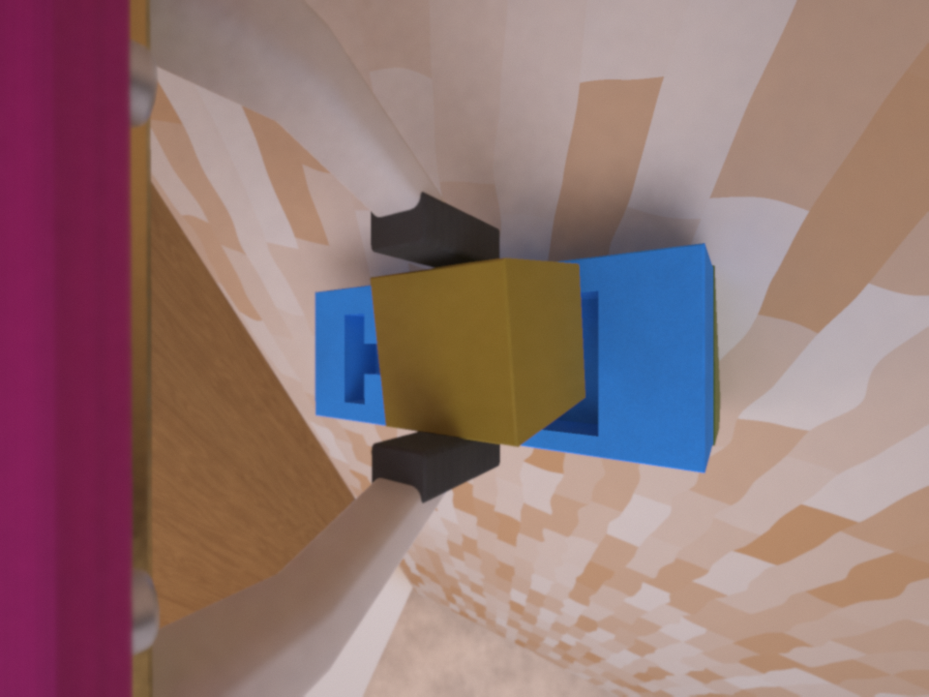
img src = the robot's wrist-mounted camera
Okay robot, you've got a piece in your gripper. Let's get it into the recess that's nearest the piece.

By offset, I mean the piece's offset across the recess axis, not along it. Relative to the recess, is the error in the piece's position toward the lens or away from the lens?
Toward the lens

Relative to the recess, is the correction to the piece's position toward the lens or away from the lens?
Away from the lens

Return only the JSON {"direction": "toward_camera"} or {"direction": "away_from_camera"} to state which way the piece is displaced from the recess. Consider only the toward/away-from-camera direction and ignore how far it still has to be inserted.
{"direction": "toward_camera"}

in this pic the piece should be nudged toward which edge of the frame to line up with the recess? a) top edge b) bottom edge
b

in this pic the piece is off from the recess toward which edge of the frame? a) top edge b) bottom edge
a

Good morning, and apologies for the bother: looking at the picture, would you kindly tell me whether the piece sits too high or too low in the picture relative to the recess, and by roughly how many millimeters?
Too high, by 9 mm

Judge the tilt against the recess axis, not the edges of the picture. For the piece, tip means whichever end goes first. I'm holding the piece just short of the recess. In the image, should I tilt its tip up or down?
Down

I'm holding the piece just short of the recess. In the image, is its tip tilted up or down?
Up
